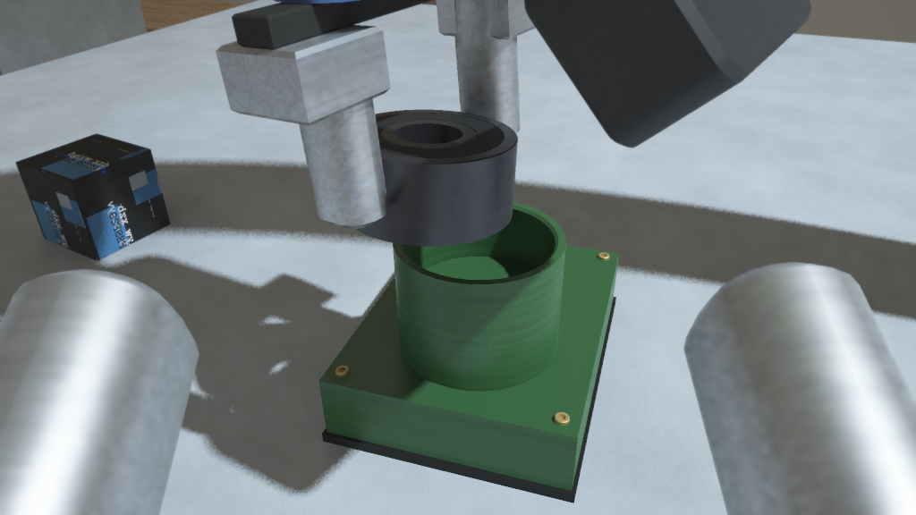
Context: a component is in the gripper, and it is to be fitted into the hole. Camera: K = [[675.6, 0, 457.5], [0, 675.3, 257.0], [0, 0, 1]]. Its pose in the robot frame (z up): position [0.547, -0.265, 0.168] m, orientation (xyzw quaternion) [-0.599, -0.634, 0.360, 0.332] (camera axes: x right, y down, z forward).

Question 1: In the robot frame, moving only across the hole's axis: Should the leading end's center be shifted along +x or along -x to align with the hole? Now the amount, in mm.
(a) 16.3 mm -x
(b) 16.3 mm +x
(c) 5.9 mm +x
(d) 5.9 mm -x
a
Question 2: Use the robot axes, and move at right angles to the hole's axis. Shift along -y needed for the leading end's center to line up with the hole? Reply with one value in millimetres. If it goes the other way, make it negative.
-13.4
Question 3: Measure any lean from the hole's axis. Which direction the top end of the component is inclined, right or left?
It is inclined to the right.
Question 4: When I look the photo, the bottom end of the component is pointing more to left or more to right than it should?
left
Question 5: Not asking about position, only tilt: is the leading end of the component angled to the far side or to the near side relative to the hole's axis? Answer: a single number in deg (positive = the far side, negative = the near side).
-4
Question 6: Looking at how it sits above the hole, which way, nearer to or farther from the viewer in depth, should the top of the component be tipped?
Toward the viewer
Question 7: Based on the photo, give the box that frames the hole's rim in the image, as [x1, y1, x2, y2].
[402, 202, 555, 277]
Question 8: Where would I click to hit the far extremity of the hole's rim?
(476,202)
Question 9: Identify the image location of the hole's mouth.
(478,236)
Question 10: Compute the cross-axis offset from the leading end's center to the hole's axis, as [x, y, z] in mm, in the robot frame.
[-16.3, 13.4, 0.0]
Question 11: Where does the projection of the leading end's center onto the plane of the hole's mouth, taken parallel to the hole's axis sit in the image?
(430,263)
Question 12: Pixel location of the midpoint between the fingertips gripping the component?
(430,170)
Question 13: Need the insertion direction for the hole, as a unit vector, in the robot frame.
[0.00, 0.00, -1.00]
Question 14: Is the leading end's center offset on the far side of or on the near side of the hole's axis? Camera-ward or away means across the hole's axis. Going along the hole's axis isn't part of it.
Near side
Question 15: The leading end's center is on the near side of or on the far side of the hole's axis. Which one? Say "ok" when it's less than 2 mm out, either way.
Near side
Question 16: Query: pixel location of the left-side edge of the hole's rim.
(403,237)
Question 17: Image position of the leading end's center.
(428,208)
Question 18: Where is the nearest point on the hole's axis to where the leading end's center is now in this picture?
(479,184)
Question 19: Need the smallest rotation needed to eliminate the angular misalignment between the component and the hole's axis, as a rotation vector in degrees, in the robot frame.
[2, 4, 0]
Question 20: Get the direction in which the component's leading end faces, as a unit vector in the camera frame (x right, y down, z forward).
[-0.03, 0.89, 0.46]
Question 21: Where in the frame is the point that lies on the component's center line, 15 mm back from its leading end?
(428,156)
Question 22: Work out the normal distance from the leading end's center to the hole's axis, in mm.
21.1
